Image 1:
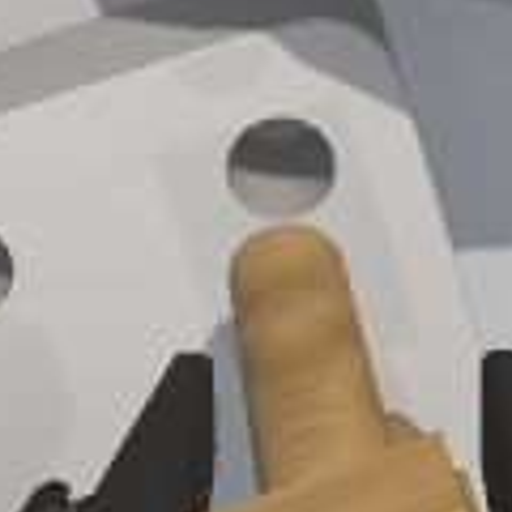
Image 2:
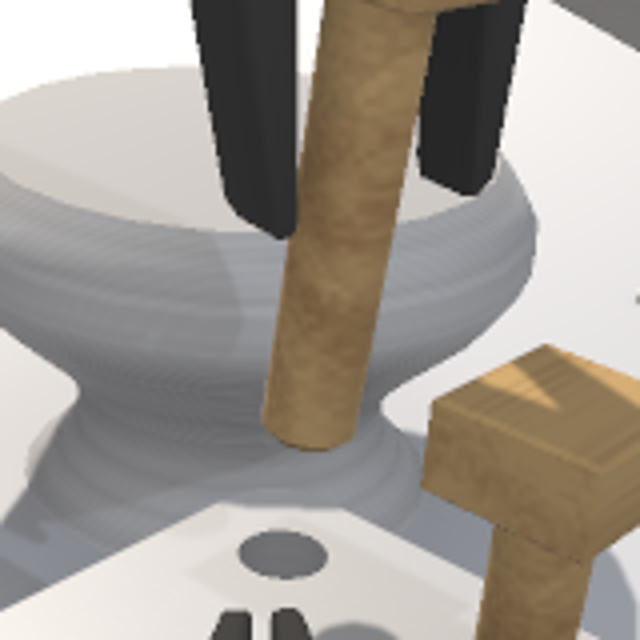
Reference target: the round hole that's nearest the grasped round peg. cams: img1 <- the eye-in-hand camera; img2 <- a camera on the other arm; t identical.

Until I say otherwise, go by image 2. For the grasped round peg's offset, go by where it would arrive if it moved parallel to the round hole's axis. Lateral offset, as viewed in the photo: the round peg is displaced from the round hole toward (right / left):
Right
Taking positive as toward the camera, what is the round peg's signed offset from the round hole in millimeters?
+3 mm
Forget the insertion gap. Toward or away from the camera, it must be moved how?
Away from the camera
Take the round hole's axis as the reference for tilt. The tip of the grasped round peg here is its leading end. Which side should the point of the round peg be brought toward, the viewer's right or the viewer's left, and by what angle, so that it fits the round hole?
The viewer's right, 5°
